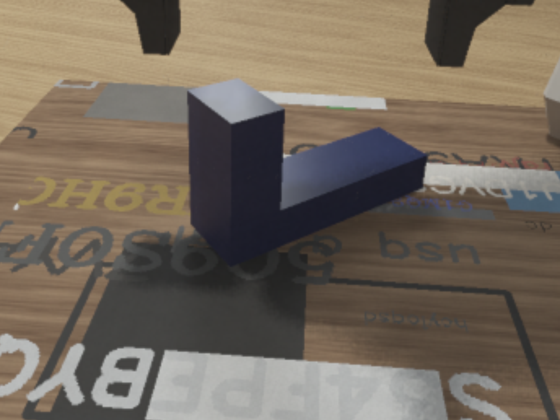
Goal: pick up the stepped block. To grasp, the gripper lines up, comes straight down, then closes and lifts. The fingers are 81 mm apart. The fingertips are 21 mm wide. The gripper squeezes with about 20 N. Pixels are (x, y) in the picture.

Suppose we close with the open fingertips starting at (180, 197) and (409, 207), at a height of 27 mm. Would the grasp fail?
Yes
